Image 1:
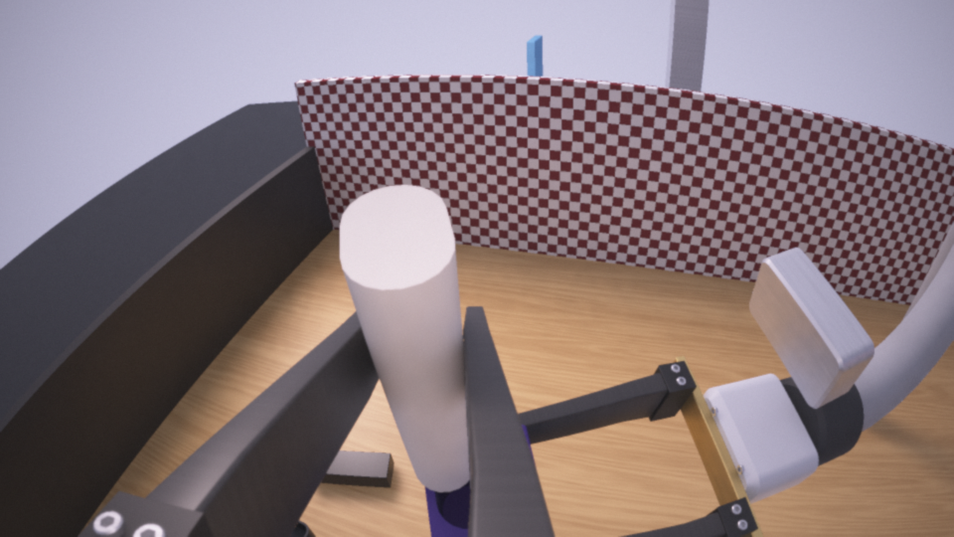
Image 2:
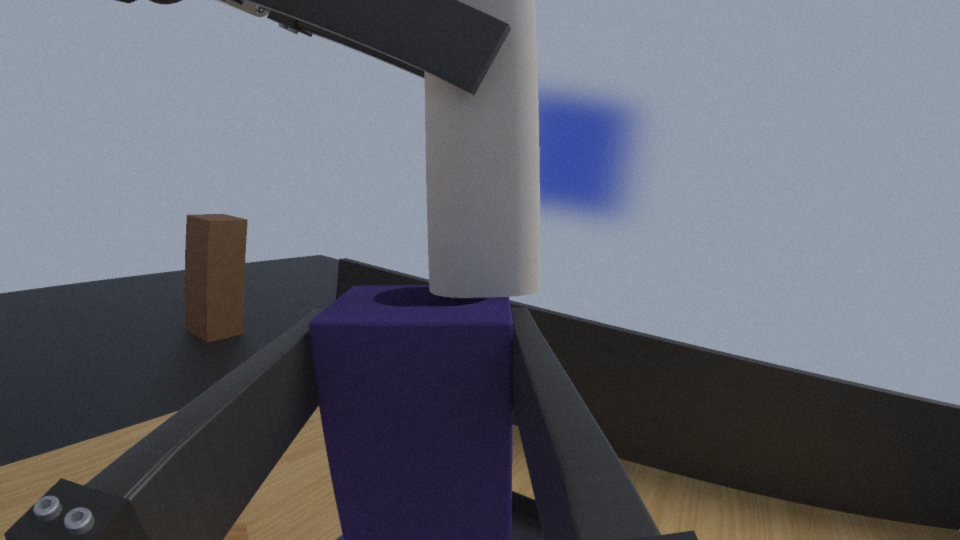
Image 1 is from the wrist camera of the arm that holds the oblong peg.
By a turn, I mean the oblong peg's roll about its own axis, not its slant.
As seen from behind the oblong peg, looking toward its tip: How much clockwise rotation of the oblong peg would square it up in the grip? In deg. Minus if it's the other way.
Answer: 12.9
